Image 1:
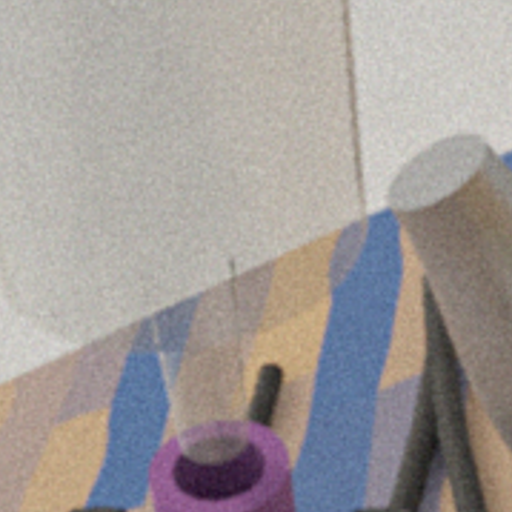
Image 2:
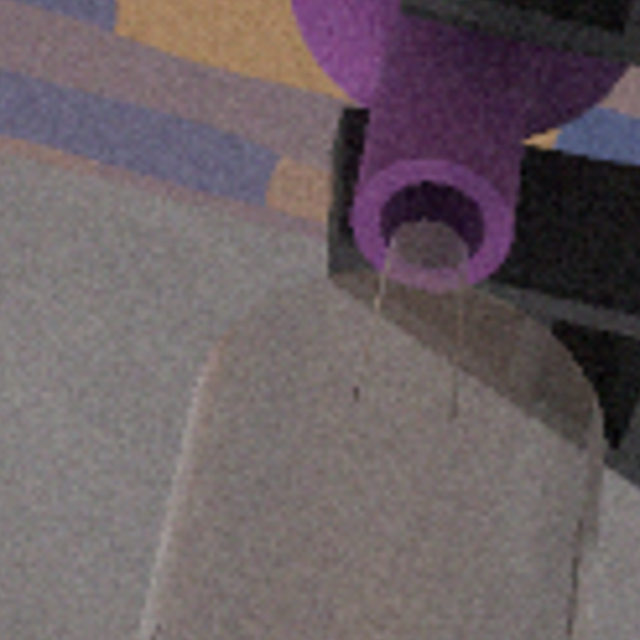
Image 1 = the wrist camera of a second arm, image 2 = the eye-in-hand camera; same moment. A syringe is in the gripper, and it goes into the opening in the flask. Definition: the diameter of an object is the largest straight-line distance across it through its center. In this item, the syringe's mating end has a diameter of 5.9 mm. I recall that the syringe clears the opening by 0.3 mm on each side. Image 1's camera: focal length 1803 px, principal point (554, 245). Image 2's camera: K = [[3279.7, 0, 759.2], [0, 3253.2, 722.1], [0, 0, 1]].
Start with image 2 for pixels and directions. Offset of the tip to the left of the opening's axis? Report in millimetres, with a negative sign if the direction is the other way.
0.0

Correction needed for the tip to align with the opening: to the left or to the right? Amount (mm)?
0.0 mm

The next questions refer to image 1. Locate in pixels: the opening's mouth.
(219, 467)

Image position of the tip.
(214, 439)

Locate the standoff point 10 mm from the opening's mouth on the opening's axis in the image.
(202, 360)

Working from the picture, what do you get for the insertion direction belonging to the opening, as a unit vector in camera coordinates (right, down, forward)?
[0.00, 0.79, 0.61]

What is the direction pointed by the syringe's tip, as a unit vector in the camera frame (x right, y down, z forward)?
[0.00, 0.79, 0.61]

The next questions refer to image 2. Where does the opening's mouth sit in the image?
(432, 226)

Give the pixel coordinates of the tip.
(428, 252)

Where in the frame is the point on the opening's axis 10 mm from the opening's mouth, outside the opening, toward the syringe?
(417, 323)

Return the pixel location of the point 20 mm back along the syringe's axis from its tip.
(396, 458)

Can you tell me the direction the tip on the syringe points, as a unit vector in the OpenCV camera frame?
[0.02, -0.69, 0.72]

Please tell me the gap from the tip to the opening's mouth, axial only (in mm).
2.8

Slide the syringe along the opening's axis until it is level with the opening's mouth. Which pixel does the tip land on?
(432, 226)

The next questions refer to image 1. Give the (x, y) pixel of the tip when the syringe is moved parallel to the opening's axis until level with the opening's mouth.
(219, 467)
